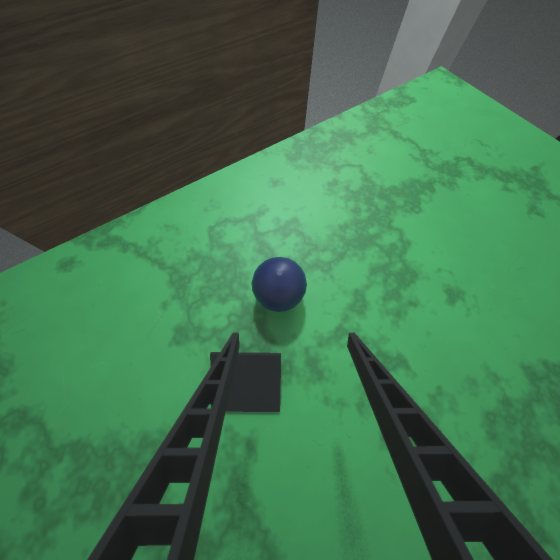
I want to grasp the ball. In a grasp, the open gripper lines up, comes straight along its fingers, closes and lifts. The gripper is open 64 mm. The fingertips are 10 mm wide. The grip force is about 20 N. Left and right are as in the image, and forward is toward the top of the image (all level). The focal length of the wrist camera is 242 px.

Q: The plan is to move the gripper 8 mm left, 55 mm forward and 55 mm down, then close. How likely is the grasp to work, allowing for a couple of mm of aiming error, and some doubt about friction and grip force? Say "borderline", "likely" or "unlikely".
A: likely

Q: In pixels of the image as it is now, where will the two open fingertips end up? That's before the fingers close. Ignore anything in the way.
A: [242, 285] and [315, 285]

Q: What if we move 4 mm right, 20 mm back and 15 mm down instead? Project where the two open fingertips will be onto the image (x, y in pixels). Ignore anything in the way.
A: [246, 376] and [350, 376]

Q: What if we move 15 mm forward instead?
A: [240, 313] and [345, 313]
